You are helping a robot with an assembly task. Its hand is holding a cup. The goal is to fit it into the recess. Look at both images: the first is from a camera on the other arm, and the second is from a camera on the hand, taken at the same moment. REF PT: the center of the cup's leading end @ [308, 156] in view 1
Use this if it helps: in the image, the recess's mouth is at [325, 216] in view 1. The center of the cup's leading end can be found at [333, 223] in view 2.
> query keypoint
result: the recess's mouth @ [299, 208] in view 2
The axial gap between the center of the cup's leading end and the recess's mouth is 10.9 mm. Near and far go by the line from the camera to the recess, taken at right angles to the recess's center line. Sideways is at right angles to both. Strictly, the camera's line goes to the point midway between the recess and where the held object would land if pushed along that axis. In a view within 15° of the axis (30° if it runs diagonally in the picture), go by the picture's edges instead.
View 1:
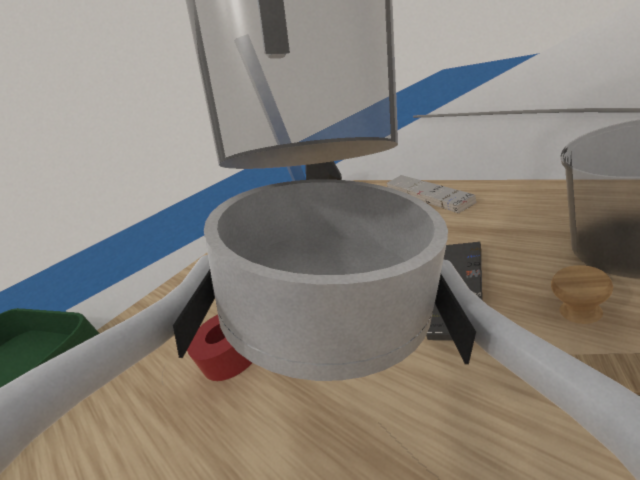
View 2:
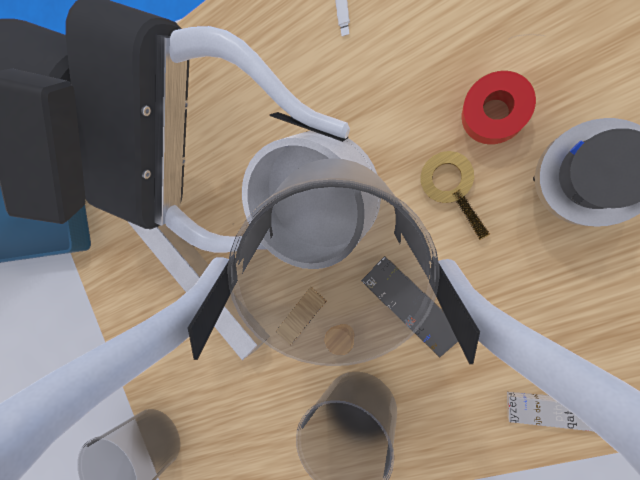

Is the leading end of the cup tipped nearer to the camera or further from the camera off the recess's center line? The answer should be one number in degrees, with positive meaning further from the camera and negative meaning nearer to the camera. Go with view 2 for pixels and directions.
+18
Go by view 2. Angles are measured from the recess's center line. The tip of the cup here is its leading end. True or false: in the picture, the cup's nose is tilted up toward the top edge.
True
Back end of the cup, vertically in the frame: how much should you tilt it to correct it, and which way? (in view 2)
13°, up
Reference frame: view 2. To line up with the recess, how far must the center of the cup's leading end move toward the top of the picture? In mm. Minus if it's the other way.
+14.6
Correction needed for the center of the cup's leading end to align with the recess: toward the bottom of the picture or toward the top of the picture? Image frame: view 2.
Up
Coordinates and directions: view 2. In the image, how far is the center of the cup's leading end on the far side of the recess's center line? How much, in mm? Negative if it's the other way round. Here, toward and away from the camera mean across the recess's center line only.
-15.9
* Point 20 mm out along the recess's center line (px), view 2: [277, 222]
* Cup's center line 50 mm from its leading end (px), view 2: [332, 280]
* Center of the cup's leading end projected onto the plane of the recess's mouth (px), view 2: [342, 215]
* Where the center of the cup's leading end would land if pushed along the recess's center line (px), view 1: [309, 190]
